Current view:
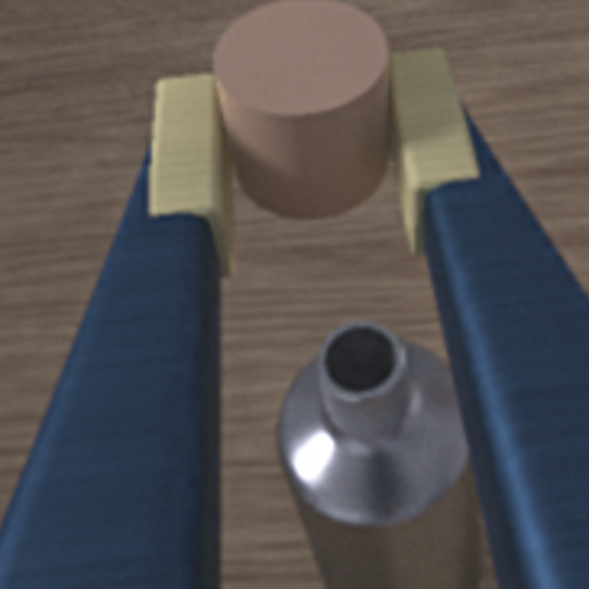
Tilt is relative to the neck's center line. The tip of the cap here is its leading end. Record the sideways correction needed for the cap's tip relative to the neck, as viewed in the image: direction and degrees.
Right, 4°
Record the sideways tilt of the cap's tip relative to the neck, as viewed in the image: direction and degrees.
Left, 4°
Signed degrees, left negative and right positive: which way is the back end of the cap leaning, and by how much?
+4°
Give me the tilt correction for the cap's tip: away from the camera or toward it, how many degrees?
Toward the camera, 5°
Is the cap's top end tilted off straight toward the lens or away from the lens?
Toward the lens, 5 degrees.
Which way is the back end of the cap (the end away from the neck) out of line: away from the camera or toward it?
Toward it
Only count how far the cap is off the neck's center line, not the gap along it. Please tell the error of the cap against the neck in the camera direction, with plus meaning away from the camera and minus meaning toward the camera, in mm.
-13.6 mm
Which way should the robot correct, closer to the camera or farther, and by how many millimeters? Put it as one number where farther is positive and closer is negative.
+13.6 mm
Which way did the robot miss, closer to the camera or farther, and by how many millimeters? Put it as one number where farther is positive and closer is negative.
-13.6 mm
